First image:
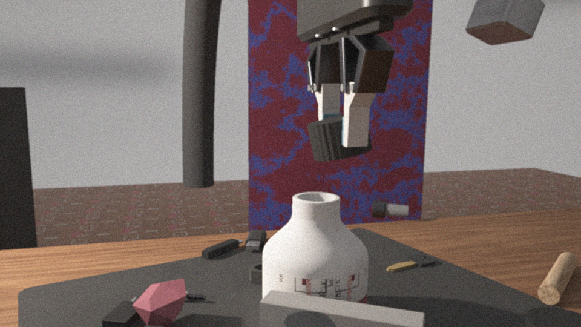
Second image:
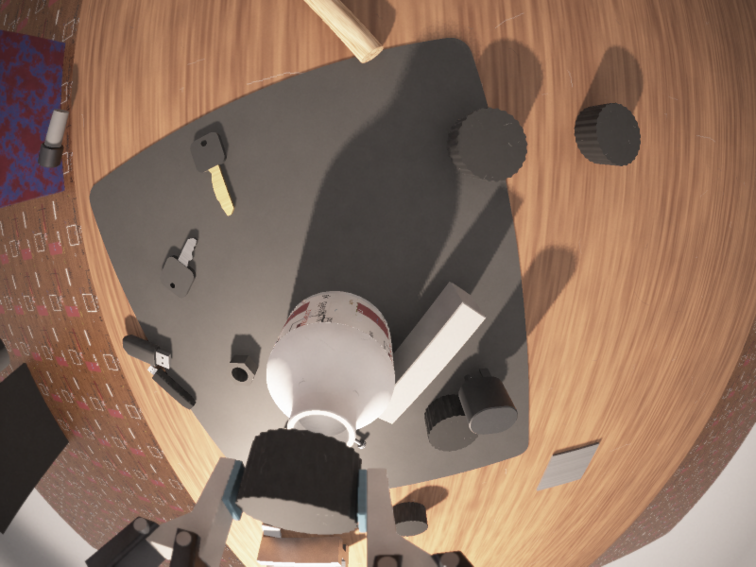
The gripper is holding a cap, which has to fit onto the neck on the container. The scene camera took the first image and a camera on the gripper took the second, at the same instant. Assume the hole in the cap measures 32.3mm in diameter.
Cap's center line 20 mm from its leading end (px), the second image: [297, 510]
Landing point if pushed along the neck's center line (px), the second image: [316, 405]
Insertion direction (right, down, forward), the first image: [-0.01, 0.99, 0.15]
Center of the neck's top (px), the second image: [320, 434]

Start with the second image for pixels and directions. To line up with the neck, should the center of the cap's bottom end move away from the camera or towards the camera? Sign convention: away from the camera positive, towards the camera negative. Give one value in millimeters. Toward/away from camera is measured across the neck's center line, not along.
17.1

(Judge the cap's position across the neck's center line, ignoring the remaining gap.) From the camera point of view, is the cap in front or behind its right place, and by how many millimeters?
In front, 17.1 mm
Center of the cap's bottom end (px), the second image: [306, 457]
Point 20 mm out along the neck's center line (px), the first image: [317, 166]

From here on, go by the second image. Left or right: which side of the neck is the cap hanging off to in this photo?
left

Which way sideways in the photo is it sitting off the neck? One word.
left
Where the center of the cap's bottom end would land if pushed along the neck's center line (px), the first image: [342, 195]
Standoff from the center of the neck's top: 27.6 mm
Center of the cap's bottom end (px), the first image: [343, 153]

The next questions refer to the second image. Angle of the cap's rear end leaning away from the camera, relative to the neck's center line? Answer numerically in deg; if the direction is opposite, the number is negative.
12.6

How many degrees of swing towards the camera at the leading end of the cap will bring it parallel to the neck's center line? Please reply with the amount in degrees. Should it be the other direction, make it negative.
-12.6
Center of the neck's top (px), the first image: [316, 197]
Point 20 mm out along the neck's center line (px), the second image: [315, 469]
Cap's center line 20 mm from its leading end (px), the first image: [337, 123]
